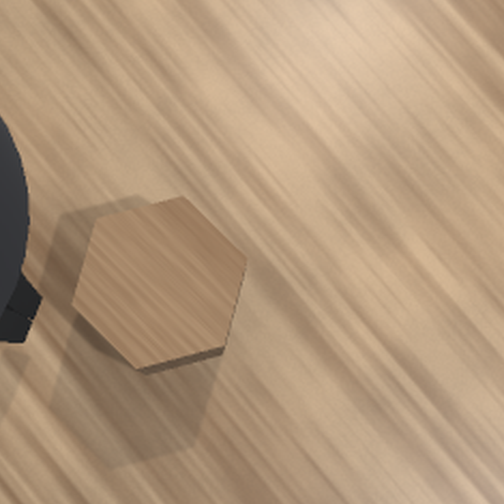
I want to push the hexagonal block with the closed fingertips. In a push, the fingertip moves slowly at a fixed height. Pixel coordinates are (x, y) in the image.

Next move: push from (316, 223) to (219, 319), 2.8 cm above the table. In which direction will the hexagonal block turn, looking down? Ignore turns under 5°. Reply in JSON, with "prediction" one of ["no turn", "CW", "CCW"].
{"prediction": "CW"}
